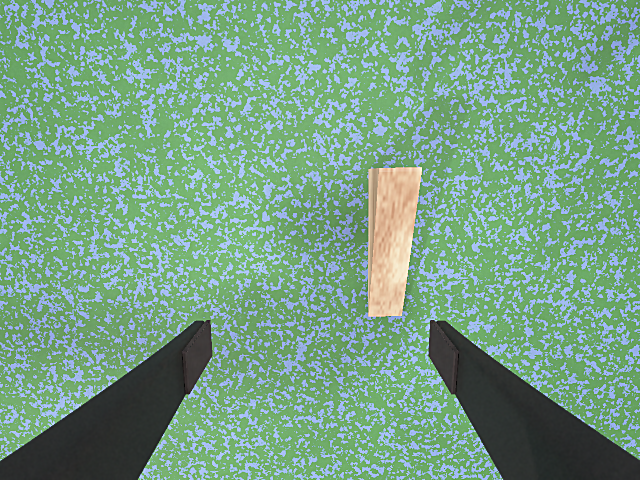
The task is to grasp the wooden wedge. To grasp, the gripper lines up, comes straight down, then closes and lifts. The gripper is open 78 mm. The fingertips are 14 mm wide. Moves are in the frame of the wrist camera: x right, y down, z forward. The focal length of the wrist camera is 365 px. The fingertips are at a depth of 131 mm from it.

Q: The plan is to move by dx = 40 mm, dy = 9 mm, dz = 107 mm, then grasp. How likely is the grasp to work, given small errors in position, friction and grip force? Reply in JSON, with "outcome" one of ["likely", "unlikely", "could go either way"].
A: {"outcome": "could go either way"}
